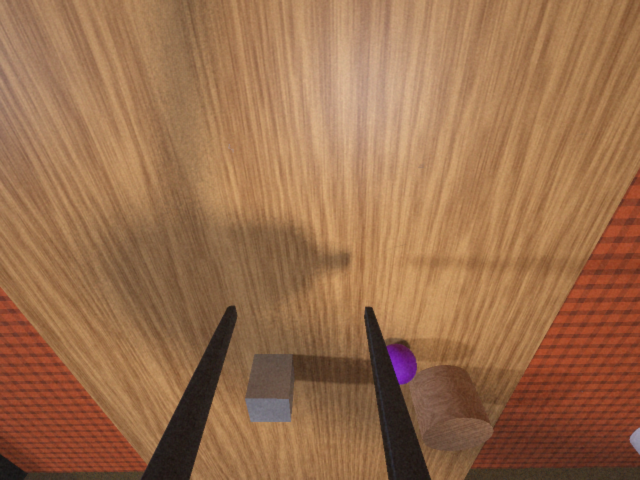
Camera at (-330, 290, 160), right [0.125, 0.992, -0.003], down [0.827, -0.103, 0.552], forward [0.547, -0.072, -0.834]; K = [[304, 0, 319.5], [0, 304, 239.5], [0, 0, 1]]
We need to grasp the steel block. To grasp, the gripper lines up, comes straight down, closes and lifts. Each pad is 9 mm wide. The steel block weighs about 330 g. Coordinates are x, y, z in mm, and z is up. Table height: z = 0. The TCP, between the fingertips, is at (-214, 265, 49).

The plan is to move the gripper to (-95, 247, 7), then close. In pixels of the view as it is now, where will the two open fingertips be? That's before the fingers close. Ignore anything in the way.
(265, 373) and (344, 374)

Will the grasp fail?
Yes.

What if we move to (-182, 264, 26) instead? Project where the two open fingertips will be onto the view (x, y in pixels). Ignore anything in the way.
(257, 318) and (361, 318)

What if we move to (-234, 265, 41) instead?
(228, 271) and (360, 271)

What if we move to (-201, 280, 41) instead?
(271, 313) and (390, 313)

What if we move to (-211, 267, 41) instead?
(244, 303) and (367, 303)
